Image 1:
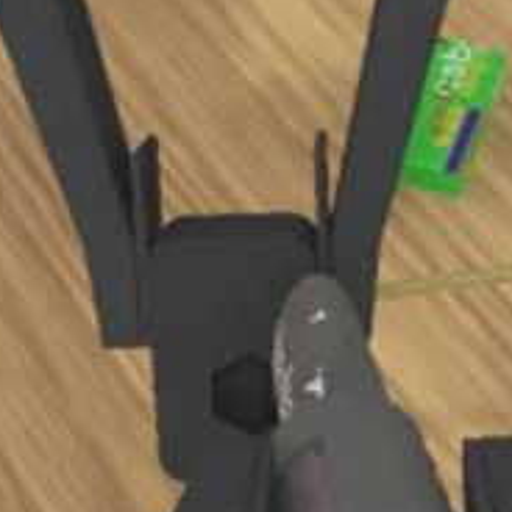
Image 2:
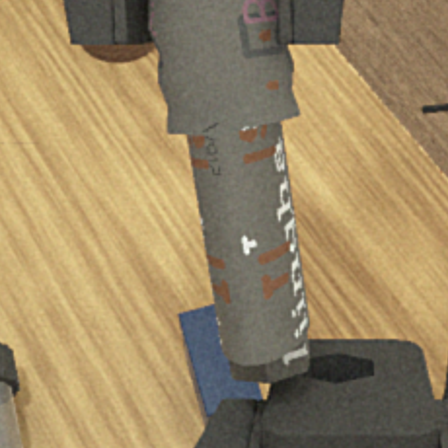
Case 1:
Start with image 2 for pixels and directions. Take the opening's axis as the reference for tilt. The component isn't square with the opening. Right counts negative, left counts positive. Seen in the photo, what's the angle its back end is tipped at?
7°
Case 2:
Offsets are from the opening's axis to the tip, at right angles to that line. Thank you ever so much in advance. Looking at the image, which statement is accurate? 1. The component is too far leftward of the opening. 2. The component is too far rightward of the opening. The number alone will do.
1
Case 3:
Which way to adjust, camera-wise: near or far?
Far.
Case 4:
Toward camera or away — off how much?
6.7 mm toward the camera.
